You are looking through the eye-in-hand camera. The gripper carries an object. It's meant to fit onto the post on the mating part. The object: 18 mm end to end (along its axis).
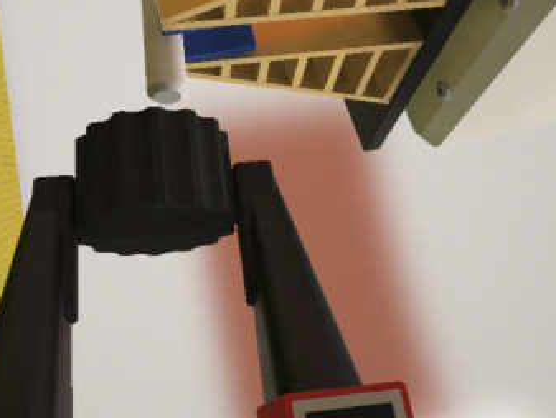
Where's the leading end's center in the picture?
[152, 144]
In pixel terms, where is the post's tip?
[167, 97]
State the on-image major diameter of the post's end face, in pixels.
28
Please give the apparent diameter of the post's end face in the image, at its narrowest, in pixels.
15
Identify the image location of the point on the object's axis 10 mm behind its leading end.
[155, 192]
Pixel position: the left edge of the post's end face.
[153, 98]
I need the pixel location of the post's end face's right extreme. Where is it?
[181, 96]
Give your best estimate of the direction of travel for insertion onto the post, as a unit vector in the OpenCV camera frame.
[-0.11, -0.87, 0.48]
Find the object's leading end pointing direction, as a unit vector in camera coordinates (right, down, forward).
[-0.11, -0.87, 0.48]
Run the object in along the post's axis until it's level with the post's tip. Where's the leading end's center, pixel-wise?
[149, 98]
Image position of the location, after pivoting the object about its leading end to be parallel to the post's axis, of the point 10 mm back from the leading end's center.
[155, 192]
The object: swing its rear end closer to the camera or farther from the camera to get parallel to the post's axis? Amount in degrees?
0°
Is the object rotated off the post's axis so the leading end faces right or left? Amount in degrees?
0°
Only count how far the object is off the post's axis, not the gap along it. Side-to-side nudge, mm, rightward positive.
3.6 mm
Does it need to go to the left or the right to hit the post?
right
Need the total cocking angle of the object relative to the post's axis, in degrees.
0
